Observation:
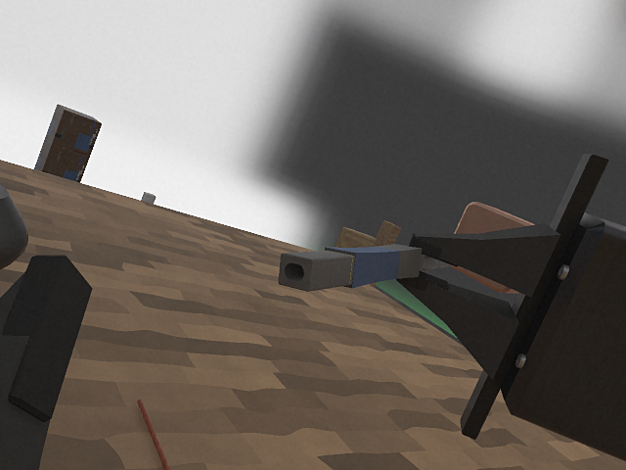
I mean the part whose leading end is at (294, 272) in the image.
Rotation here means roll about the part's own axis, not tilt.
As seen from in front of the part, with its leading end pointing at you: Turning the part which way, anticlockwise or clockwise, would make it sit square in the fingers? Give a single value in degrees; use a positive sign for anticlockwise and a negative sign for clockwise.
-16
